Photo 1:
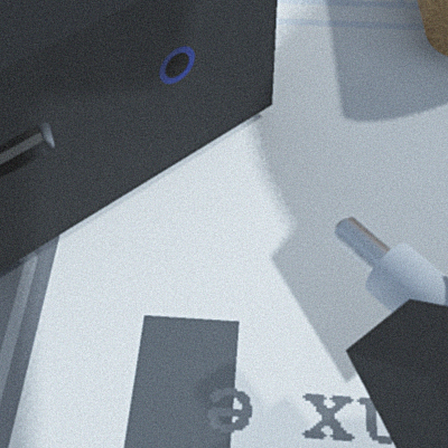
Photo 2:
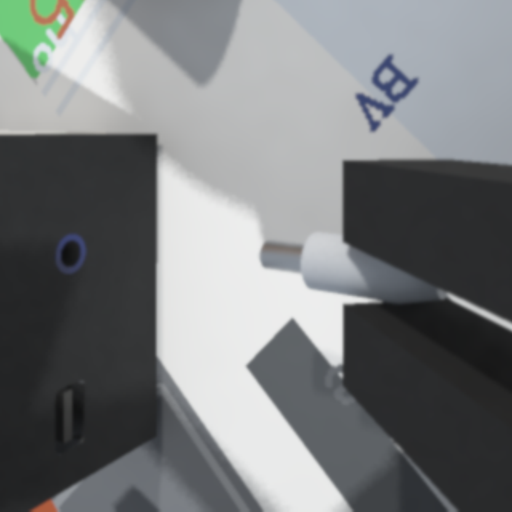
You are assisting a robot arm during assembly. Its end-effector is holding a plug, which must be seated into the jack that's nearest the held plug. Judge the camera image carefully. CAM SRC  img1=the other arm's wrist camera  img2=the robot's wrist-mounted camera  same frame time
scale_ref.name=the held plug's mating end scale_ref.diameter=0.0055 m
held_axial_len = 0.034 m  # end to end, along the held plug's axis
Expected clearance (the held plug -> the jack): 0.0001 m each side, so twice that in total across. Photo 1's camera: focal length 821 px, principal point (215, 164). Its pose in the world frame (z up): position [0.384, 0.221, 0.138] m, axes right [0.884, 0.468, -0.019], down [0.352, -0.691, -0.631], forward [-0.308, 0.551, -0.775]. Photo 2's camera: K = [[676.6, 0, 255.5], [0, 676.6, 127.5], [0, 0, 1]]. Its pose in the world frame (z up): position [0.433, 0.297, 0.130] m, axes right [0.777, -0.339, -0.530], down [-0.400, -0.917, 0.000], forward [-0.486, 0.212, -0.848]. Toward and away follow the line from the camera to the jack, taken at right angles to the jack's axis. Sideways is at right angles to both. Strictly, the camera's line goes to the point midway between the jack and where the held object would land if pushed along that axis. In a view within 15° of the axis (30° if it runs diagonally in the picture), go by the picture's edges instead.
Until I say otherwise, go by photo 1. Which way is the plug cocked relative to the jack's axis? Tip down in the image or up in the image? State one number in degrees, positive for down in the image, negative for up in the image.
1
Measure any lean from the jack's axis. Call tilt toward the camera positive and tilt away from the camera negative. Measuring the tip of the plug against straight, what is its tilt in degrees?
-2°
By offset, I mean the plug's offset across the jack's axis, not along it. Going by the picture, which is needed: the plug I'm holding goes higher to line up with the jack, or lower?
higher
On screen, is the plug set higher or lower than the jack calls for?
lower
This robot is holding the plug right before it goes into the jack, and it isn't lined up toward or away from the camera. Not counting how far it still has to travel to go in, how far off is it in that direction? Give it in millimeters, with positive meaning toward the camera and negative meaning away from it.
-8.9 mm
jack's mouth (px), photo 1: (177, 65)
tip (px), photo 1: (340, 226)
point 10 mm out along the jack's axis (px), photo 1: (210, 94)
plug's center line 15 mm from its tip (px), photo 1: (405, 283)
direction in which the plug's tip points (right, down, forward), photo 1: [-0.62, -0.57, 0.54]
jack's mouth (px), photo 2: (70, 253)
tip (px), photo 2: (264, 254)
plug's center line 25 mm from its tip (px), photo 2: (388, 270)
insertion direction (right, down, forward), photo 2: [-0.85, 0.00, 0.53]
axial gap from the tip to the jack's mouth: 42.2 mm
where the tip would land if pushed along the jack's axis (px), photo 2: (100, 234)
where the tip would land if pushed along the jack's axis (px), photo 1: (191, 90)
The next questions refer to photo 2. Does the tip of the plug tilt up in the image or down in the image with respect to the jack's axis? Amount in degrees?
up, 1°
